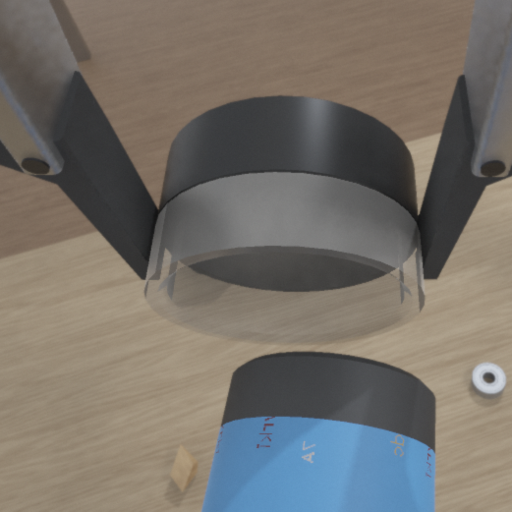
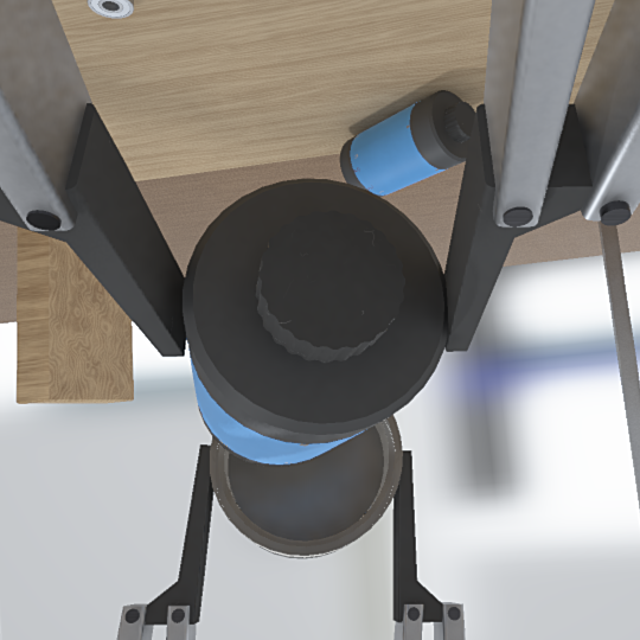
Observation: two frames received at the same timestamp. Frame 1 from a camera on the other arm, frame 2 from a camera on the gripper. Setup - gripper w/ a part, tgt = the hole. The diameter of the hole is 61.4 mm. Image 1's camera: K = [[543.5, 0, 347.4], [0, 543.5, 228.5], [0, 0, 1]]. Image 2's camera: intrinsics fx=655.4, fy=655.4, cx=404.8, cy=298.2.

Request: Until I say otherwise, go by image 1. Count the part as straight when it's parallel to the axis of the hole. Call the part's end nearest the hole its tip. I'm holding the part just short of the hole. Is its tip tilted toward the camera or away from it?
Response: Away from the camera.
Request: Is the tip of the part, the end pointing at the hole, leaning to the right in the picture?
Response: Yes
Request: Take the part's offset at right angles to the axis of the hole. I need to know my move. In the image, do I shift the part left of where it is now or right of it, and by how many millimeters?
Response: Left of it, 13 mm
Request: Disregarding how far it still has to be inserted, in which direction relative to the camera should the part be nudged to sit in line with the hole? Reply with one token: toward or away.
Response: toward
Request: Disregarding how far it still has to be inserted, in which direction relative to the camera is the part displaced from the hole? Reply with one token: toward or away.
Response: away
